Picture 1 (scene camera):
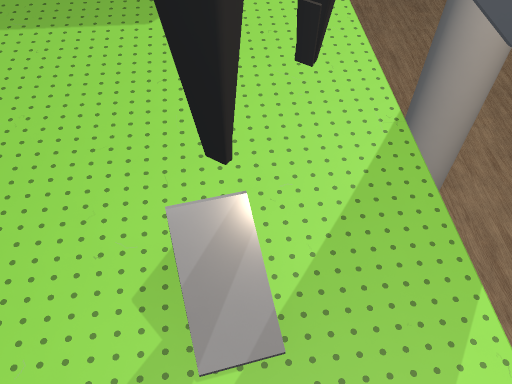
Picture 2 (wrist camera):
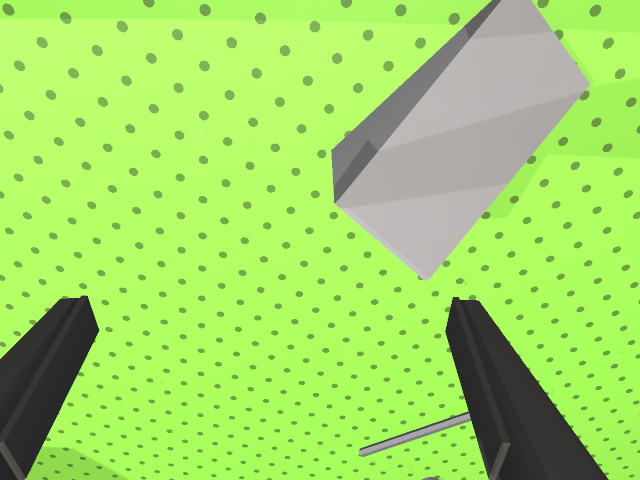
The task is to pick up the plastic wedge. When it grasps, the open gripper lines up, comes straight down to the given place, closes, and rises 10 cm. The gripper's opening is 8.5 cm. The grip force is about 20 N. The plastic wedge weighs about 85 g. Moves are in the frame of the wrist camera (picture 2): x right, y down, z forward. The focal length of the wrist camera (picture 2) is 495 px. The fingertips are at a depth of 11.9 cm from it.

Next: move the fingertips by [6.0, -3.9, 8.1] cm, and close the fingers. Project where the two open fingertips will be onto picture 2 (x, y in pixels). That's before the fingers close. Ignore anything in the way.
[334, 186] and [544, 188]

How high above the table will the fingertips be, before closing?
0.8 cm

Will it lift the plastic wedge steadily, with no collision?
No.
